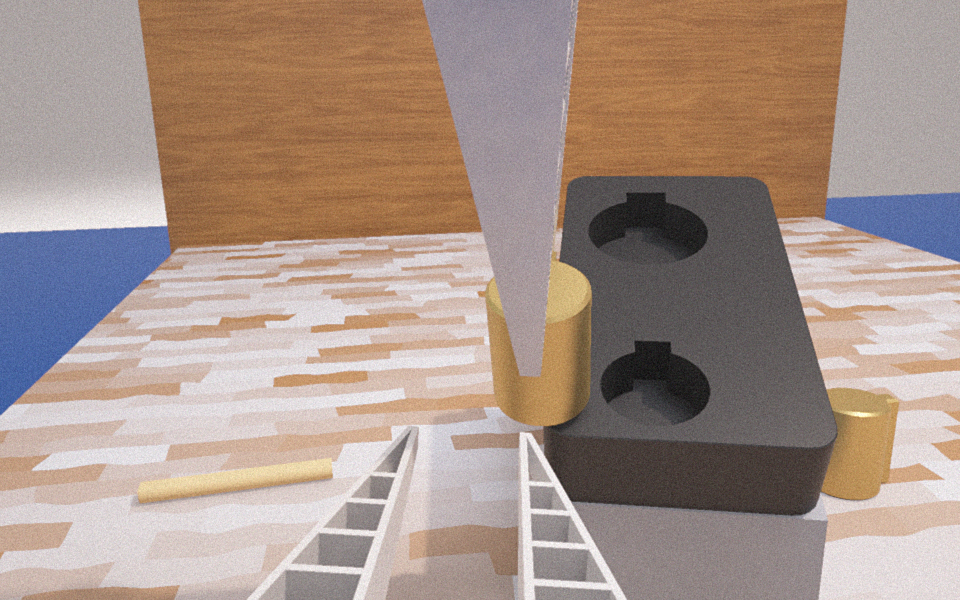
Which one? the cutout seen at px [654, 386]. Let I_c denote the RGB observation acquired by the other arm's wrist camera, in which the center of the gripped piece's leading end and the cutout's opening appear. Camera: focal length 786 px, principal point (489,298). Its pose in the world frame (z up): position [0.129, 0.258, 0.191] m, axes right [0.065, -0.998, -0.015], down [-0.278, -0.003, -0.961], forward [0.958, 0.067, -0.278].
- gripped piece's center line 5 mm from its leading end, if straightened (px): (541,382)
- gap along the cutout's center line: 0.0025 m

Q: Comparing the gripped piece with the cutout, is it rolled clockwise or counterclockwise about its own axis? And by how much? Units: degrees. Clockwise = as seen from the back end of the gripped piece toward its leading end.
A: 0°

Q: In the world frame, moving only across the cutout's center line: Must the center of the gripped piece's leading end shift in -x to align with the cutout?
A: no
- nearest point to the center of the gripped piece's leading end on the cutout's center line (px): (655,380)
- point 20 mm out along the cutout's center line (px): (658,340)
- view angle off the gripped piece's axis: 46°

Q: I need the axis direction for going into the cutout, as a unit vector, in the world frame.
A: [0.37, -0.03, -0.93]

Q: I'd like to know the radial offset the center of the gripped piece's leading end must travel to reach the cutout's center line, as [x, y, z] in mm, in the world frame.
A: [4.5, -37.4, 3.0]

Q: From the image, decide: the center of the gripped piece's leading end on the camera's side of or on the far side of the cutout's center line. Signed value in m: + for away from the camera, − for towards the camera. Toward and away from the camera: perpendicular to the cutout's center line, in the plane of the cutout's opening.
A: -0.0079

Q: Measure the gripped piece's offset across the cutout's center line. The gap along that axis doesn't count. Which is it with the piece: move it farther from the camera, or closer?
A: Move it farther from the camera, 7.9 mm.
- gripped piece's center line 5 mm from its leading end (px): (541,382)

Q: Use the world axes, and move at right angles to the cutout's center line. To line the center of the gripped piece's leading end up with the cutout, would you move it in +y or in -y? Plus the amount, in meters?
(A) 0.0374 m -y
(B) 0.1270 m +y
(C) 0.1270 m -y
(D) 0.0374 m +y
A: A

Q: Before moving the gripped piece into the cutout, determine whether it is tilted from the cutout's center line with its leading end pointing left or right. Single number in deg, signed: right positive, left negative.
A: 0
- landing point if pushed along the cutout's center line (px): (542,398)
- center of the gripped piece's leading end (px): (541,393)
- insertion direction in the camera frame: [0.07, 0.79, 0.61]
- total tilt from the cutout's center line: 0°
